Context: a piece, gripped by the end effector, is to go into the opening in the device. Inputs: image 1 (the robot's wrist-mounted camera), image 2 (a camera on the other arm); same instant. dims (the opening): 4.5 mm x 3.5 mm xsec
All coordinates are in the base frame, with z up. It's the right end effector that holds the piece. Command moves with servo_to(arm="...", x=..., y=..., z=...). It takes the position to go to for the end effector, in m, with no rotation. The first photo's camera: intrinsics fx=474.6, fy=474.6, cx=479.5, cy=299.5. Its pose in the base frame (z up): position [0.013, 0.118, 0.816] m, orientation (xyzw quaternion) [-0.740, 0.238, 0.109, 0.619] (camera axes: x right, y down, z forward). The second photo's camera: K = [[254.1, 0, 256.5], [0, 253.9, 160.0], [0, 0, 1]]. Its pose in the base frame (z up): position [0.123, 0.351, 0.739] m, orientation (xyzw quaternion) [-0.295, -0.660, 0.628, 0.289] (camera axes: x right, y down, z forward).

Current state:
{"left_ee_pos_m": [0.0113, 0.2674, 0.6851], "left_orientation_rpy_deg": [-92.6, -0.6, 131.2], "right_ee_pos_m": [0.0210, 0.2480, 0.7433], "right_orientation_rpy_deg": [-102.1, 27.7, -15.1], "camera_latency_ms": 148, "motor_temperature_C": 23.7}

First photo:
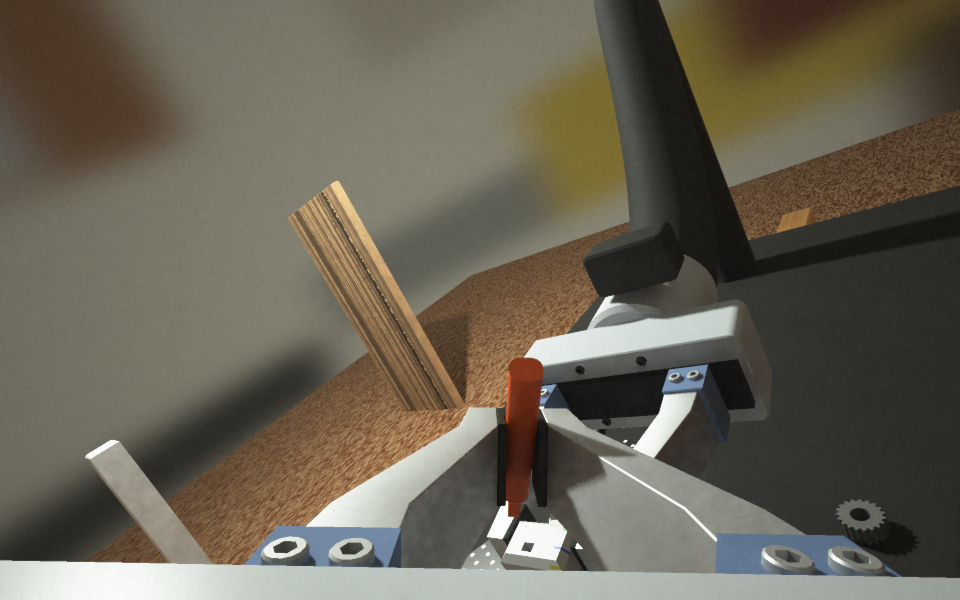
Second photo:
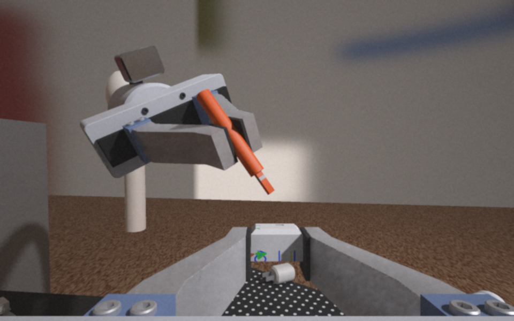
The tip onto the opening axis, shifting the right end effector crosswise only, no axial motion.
servo_to(arm="right", x=0.0183, y=0.2516, z=0.7434)
